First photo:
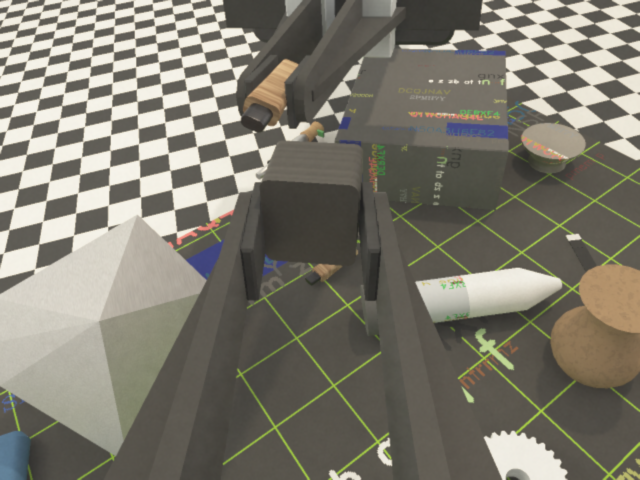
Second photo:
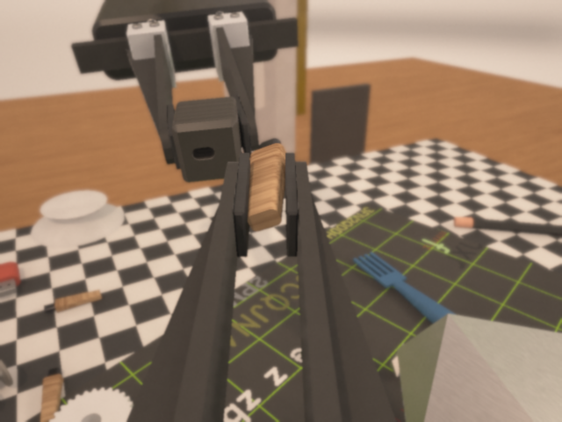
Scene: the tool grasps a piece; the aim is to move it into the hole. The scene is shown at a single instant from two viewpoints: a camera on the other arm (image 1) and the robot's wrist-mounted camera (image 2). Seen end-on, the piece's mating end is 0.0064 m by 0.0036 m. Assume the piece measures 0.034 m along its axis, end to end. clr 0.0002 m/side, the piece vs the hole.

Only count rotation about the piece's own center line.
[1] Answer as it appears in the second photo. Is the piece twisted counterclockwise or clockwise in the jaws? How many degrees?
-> 22 deg counterclockwise
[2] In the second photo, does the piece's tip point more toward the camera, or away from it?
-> away
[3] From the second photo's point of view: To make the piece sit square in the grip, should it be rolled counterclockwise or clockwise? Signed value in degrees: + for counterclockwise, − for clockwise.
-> -22
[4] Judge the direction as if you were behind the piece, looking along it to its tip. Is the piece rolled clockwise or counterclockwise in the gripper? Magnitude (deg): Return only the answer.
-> 22 deg counterclockwise
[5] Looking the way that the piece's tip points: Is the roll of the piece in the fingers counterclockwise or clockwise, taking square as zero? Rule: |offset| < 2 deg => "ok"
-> counterclockwise
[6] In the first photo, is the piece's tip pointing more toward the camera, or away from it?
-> toward
